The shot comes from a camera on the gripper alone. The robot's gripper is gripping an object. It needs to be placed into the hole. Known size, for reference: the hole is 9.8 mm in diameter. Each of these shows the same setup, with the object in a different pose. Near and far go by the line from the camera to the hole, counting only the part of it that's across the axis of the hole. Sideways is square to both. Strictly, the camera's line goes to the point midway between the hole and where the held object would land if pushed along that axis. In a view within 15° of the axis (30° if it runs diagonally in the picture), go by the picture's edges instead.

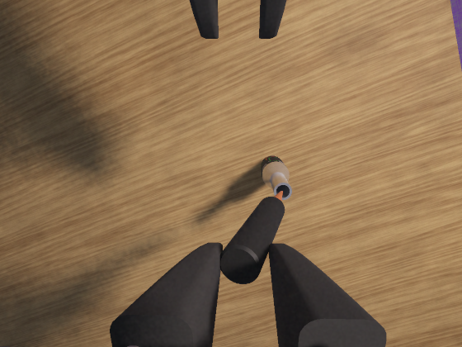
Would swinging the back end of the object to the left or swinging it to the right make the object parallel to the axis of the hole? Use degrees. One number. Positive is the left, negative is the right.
-12
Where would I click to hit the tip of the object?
[281, 191]

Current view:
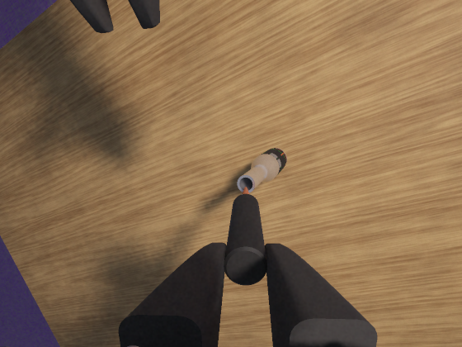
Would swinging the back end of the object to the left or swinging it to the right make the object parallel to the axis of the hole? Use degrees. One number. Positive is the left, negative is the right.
16
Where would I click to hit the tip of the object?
[245, 188]

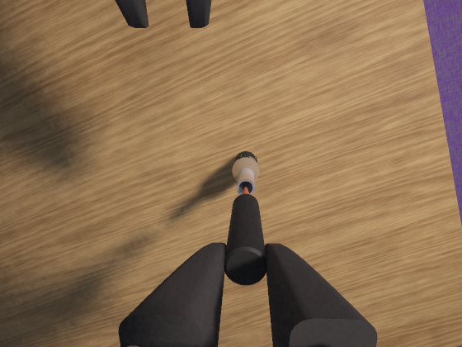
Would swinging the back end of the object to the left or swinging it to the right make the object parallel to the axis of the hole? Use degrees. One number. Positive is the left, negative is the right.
0
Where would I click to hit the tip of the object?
[245, 188]

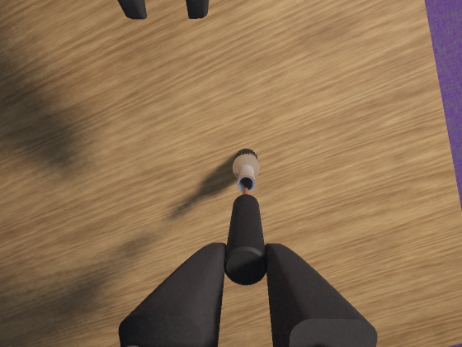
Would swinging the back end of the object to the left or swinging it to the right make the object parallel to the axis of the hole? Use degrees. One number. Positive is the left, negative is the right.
0
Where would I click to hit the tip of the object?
[246, 188]

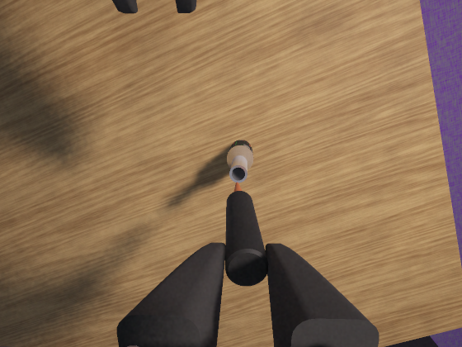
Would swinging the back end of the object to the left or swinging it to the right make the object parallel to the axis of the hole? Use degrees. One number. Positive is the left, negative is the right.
4
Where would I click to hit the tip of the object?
[237, 183]

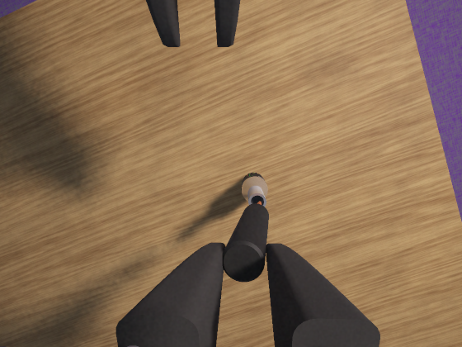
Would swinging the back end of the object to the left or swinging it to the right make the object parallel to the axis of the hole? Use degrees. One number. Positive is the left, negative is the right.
-6
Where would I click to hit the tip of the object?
[259, 202]
